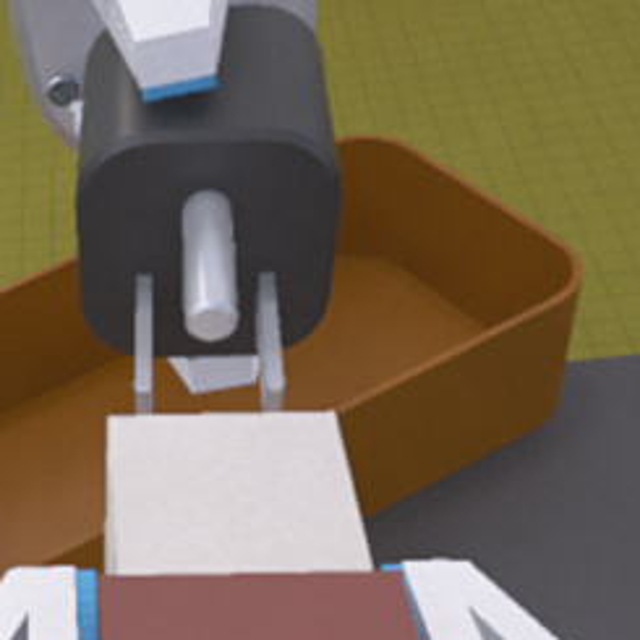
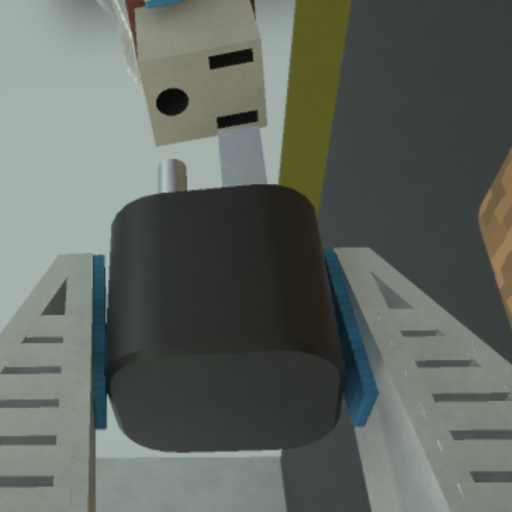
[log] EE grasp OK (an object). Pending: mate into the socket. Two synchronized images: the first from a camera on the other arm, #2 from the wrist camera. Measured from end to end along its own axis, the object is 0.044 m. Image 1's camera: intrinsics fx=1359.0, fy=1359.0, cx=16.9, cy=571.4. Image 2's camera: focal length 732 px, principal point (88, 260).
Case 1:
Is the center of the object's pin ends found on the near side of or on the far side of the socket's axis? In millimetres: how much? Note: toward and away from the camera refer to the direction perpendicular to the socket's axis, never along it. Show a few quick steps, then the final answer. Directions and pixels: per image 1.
Image 1: tip at (209, 372), socket at (212, 507)
Image 2: tip at (207, 163), socket at (205, 95)
Let g be the gap along the axis, d the offset away from image 1's camera, and s the offset to the right in image 1
s ≈ 1.5 mm
In image 1 it looks 12.7 mm out along the axis: 0.69 g - 0.73 d + 0.01 s = 12.7
In image 2 it looks -1.5 mm across the axis (right is positive): 0.98 d - 0.2 s = -1.5
Solving: g = 17.1 mm, d = -1.2 mm
Final answer: 1.2 mm to the near side
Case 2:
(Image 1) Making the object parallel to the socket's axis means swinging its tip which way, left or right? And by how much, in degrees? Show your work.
Tip at (209, 372)
30 mm back along its center line: (203, 191)
If it were straight, that would be at (184, 206)
The difference has a component of 20.2 px right
At about 9.21 px/mm, that's 20.2 / 9.21 = 2.2 mm
Its rear end leans asin(2.2 / 30) = 4° that way, so its tip points left
Final answer: 4° right
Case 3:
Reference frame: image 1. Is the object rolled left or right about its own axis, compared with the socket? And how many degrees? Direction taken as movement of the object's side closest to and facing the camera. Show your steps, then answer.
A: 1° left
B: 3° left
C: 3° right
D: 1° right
Across its tip, its midline runs from (134, 373) to (285, 371)
Matched to the socket, that would run from (134, 371) to (284, 374)
So it's rolled about 3° left
Final answer: B
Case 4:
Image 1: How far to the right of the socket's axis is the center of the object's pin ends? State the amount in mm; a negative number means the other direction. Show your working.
Tip at (209, 372), socket at (212, 507)
Gap along the axis ≈ 17.2 mm
Pushed straight in, it lands at (227, 494)
Its miss has a component of 17.2 px right
Scale that way ≈ 11.66 px/mm
Offset = 17.2 / 11.66 = 1.5 mm
Final answer: 1.5
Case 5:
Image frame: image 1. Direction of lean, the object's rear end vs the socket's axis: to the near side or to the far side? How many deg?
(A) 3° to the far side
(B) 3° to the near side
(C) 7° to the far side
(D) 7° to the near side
B
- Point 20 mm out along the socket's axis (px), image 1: (193, 367)
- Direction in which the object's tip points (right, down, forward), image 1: [-0.07, 0.76, -0.65]
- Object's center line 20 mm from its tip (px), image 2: (214, 258)
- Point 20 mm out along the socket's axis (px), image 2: (217, 167)
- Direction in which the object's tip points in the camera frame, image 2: [0.06, -0.77, 0.63]
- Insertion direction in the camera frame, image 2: [0.01, -0.72, 0.69]
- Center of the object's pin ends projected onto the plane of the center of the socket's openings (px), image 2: (197, 103)
